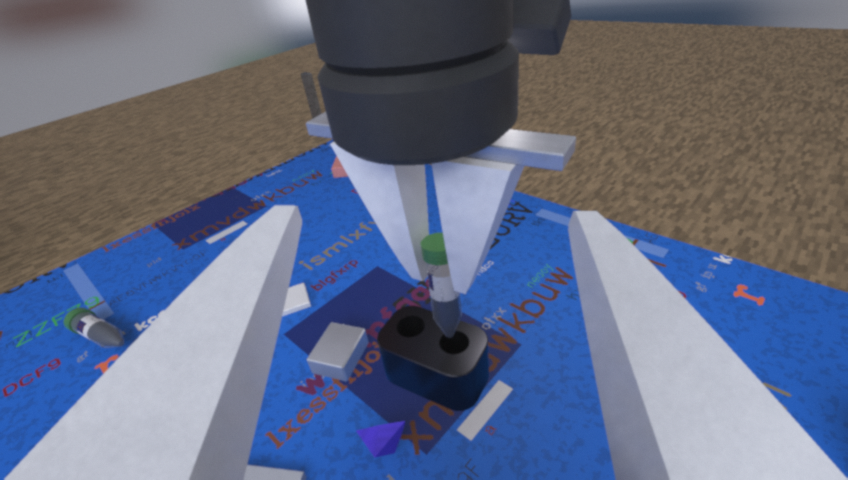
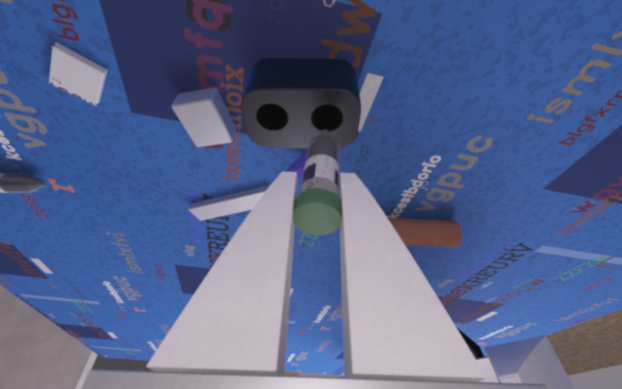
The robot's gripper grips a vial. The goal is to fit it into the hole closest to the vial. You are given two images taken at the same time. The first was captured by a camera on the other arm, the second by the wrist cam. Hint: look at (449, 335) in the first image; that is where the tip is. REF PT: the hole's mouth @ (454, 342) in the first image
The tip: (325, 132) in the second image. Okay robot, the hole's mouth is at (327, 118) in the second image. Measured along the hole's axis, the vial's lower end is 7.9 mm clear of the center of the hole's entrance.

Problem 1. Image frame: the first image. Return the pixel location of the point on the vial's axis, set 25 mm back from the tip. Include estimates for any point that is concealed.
(445, 296)

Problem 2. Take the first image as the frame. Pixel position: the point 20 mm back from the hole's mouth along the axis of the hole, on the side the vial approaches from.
(451, 315)

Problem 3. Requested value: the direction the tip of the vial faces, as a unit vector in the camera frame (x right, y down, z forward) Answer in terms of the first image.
[0.11, 0.86, 0.49]

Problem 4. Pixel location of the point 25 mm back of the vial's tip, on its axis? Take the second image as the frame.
(322, 164)

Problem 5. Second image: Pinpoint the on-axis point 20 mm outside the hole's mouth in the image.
(327, 144)

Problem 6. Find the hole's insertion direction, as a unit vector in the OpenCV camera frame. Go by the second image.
[0.03, -0.76, 0.65]

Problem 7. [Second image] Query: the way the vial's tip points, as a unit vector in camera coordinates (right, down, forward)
[0.09, -0.69, 0.71]

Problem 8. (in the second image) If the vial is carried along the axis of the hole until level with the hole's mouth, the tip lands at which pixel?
(325, 122)

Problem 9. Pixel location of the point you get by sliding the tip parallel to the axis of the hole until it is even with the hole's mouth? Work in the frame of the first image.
(450, 345)

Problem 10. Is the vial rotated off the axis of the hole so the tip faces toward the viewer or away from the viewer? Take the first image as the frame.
Toward

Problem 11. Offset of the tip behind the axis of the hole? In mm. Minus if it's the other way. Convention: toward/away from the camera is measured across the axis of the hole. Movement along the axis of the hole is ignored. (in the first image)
-1.8

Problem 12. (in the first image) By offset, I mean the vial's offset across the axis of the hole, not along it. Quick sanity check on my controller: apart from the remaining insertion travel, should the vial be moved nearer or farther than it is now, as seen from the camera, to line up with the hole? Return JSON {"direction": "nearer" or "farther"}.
{"direction": "farther"}

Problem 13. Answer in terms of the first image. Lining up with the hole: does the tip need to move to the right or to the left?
Right

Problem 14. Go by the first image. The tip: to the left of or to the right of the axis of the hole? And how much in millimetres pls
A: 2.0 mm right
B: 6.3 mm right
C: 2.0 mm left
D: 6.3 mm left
C

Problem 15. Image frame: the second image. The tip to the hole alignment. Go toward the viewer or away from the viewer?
Toward

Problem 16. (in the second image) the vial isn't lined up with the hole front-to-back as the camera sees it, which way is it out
back, away from the camera
